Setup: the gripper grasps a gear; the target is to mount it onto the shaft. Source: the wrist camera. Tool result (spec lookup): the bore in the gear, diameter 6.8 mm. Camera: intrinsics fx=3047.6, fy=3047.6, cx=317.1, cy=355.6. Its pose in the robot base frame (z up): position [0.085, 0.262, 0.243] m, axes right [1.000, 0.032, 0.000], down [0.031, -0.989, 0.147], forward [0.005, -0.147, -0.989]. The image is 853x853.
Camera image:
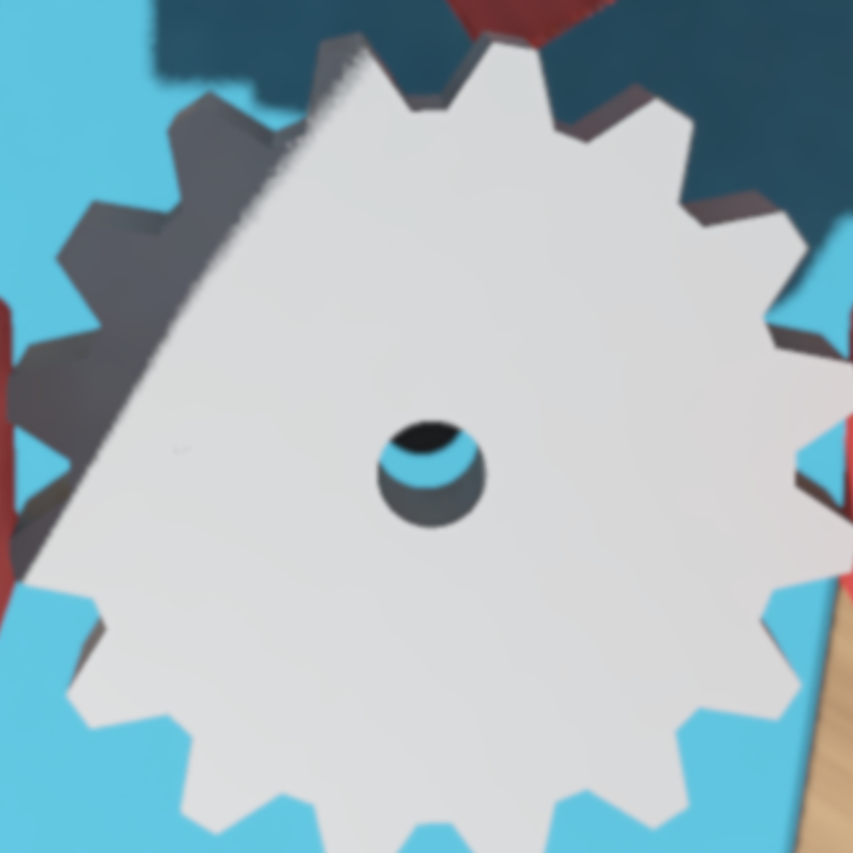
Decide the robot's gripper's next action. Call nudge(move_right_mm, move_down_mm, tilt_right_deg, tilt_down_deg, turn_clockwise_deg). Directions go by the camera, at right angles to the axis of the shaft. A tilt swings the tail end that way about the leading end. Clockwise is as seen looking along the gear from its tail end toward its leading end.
nudge(0.1, -0.1, 0, -1, 0)
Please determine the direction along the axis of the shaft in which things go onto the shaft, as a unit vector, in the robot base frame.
[0.00, 0.00, -1.00]
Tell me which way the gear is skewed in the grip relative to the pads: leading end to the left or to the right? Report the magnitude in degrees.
0°
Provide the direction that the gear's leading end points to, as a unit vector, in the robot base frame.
[0.00, 0.02, -1.00]
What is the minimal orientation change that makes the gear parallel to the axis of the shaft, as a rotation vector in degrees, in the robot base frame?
[-1, 0, 0]
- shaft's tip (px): (421, 411)
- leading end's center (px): (425, 435)
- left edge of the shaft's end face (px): (377, 411)
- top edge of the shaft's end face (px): (422, 367)
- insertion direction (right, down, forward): [0.00, -0.15, 0.99]
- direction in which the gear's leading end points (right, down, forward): [0.00, -0.16, 0.99]
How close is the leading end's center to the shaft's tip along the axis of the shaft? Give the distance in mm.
Hard to tell from nearly end-on: roughly 6 to 28 mm. A look from the side would help.
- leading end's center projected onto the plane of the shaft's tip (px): (421, 413)
